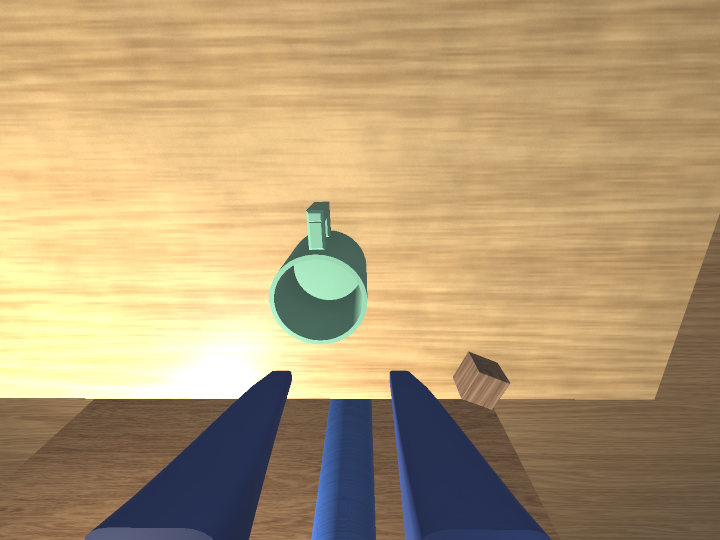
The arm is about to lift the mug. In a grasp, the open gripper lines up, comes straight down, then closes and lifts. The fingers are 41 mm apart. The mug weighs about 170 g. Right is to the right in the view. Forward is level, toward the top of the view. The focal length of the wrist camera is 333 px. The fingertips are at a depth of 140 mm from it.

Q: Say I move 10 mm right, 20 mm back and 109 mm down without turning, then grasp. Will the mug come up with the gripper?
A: Yes

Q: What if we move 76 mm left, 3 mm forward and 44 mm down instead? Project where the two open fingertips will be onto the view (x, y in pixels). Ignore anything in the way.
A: (169, 319) and (244, 319)

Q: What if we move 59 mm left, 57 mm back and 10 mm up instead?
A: (163, 495) and (254, 495)
